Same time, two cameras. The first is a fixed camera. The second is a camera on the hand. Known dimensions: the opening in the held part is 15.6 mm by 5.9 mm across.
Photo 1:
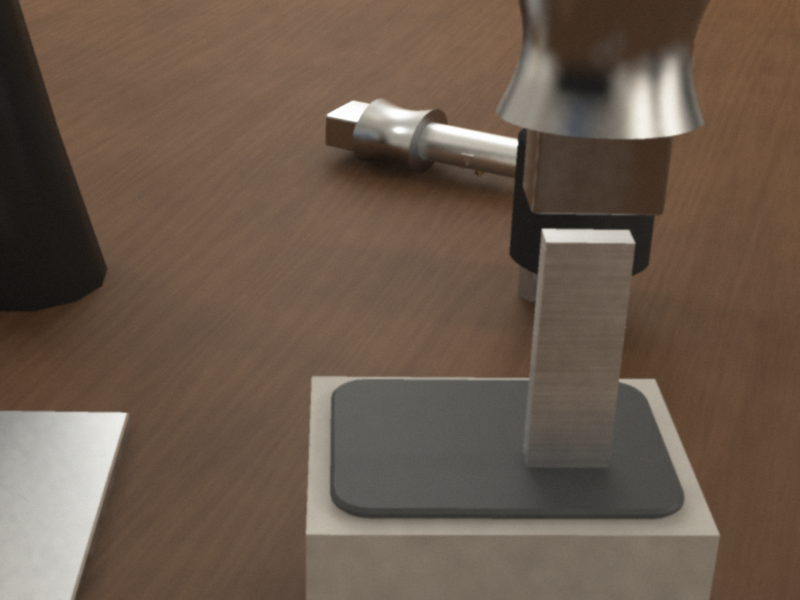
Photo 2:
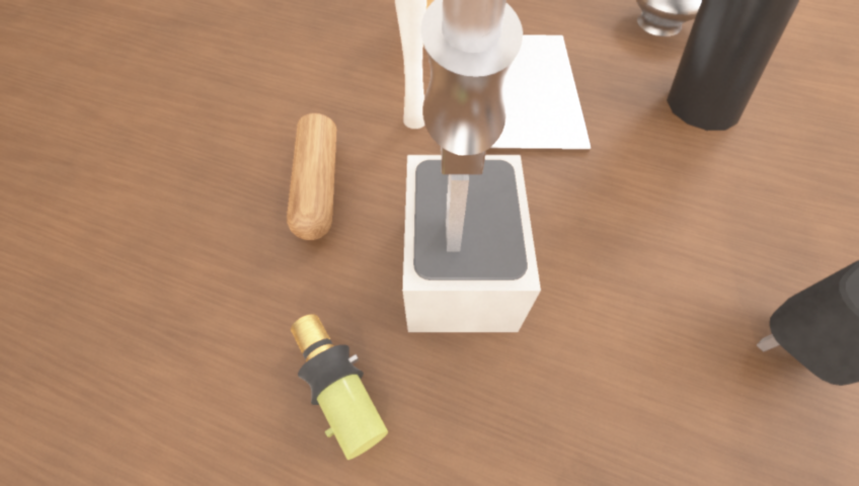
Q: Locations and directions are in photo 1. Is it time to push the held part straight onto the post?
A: Yes. It's lined up and straight, so slide it straight on.

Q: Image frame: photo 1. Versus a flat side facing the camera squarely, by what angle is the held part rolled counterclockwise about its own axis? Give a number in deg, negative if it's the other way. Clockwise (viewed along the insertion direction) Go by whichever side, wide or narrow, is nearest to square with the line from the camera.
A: 12

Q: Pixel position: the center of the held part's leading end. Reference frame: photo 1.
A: [591, 200]

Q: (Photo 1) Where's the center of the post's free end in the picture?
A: [588, 236]

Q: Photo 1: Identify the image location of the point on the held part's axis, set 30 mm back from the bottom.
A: [609, 28]

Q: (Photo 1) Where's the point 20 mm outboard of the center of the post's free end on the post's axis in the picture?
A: [599, 126]

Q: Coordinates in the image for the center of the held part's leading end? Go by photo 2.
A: [460, 148]

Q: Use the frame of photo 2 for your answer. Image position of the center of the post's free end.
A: [459, 162]

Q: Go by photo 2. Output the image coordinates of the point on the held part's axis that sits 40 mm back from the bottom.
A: [471, 27]

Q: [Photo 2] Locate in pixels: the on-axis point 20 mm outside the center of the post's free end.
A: [463, 115]

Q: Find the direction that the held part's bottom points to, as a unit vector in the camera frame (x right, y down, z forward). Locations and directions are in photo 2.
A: [0.00, 0.52, 0.86]

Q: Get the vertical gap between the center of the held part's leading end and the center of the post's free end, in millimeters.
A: 6.6 mm

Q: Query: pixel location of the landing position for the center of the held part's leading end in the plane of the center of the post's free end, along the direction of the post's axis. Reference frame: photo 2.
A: [459, 162]

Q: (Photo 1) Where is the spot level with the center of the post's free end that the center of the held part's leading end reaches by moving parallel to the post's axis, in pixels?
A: [588, 236]

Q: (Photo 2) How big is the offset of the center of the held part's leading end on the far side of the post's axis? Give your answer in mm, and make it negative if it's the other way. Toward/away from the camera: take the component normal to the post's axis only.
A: 0.0

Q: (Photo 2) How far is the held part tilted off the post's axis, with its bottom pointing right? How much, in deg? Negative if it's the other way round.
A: 0
